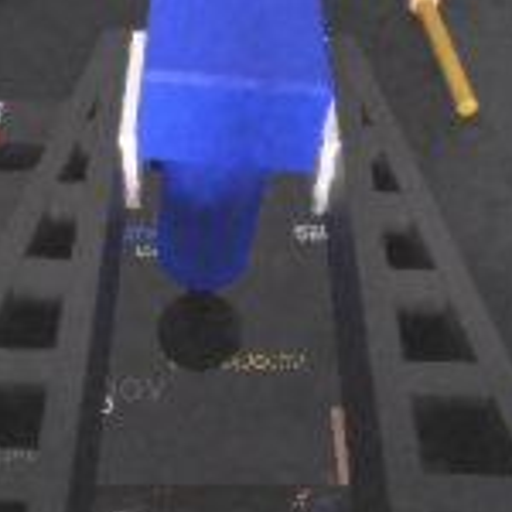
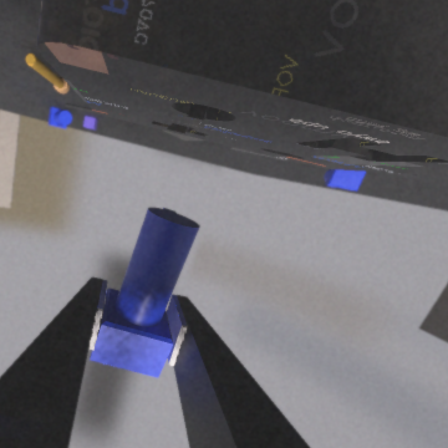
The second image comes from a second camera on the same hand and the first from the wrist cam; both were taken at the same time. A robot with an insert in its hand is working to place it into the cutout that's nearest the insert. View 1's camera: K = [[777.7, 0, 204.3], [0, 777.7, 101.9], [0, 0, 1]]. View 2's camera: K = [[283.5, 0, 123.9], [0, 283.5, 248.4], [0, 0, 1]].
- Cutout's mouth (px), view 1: (200,329)
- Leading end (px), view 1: (201,249)
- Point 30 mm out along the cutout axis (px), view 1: (202,248)
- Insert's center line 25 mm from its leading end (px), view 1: (216,156)
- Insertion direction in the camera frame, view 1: [-0.02, 0.69, 0.72]
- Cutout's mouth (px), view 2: (203,112)
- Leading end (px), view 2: (173,216)
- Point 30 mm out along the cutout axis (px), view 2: (173,216)
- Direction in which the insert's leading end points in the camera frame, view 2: [0.30, -0.89, -0.34]
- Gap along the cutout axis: 30.0 mm
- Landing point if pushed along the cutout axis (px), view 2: (203,112)
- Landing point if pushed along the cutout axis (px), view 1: (199,330)

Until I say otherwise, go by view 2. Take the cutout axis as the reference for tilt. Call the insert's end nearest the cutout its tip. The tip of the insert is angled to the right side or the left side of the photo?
It is angled to the right side.

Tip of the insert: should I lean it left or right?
Left.

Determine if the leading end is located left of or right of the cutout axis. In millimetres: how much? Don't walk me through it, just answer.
0.1 mm right

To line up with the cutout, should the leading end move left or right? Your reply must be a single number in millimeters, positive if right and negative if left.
-0.1

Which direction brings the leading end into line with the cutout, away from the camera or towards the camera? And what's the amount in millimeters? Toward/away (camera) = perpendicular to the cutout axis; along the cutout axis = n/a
0.1 mm away

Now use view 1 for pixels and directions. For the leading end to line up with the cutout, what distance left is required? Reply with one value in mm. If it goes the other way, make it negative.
-0.1
